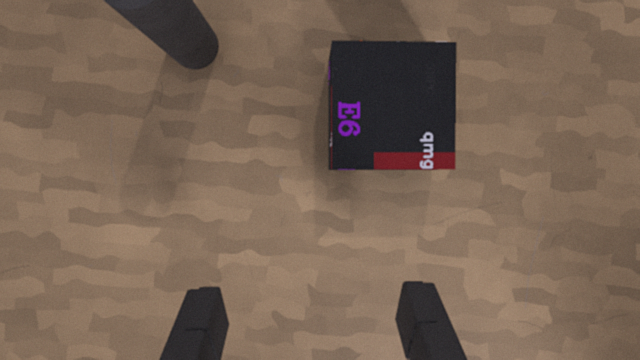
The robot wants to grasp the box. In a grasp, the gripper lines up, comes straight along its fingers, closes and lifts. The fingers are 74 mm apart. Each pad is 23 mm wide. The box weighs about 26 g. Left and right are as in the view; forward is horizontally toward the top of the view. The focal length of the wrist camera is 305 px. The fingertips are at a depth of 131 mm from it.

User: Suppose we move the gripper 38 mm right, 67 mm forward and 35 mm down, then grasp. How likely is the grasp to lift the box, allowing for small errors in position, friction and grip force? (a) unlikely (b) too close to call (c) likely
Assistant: c

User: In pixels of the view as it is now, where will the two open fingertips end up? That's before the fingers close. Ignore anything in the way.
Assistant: (313, 153) and (448, 151)

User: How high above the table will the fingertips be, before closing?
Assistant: 10 mm

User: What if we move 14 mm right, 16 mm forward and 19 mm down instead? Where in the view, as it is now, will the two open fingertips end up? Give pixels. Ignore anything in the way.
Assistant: (265, 255) and (415, 251)

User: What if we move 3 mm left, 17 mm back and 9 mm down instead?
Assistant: (223, 335) and (385, 329)

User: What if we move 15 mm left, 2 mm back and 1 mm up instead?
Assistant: (187, 312) and (363, 306)
